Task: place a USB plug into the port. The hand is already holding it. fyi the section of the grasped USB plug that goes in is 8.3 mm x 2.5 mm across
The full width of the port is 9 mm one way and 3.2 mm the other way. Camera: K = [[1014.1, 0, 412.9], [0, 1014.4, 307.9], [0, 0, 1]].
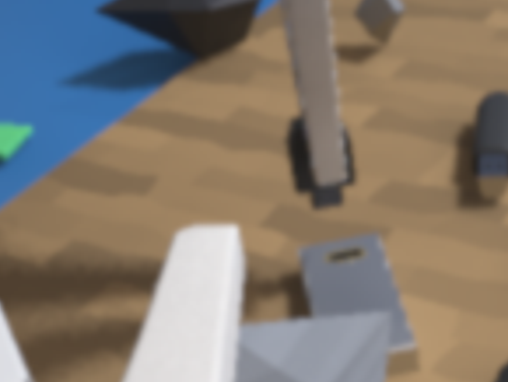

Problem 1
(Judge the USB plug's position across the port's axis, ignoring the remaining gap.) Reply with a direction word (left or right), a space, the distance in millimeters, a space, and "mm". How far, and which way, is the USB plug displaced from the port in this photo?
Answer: left 2.4 mm
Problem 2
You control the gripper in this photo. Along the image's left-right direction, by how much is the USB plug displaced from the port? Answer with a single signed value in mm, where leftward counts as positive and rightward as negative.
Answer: +2.4 mm
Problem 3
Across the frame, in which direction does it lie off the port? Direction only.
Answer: left
